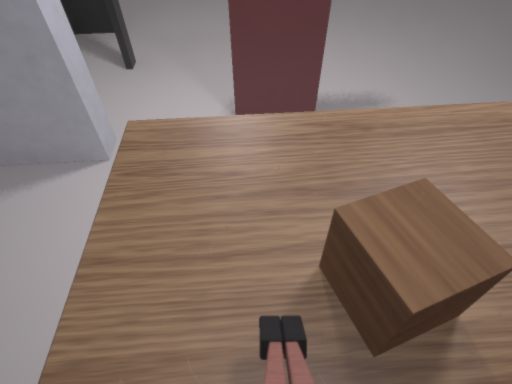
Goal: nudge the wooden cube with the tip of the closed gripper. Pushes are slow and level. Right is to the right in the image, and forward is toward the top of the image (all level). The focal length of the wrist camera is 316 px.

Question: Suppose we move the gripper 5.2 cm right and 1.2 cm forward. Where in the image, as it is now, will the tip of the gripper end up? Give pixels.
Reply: (387, 299)

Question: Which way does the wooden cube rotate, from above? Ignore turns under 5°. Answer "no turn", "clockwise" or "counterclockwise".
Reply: counterclockwise

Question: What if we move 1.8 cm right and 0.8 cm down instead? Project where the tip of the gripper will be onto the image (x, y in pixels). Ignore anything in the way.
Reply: (317, 330)

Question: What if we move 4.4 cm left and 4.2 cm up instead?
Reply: (160, 280)

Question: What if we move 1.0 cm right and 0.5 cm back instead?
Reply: (304, 335)
